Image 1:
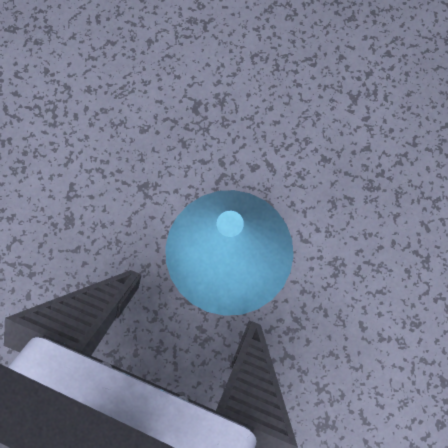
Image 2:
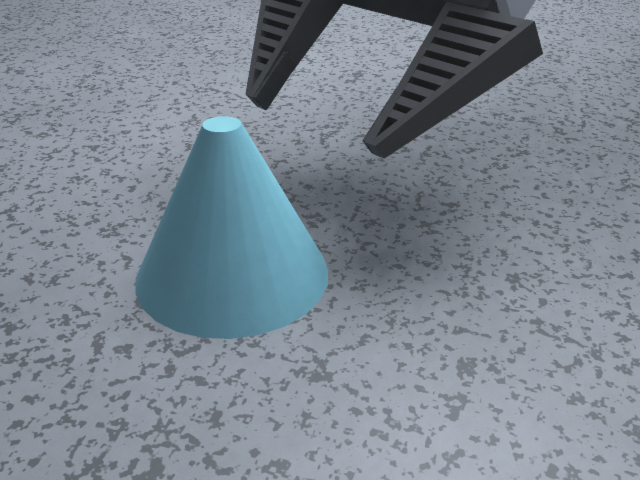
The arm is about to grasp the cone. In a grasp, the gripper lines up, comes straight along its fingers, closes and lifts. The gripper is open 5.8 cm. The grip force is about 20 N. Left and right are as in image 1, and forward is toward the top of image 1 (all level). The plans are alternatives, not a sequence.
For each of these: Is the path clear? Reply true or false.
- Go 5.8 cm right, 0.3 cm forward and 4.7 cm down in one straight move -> false
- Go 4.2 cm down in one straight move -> true
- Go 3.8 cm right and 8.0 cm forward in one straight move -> true
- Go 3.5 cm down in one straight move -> true
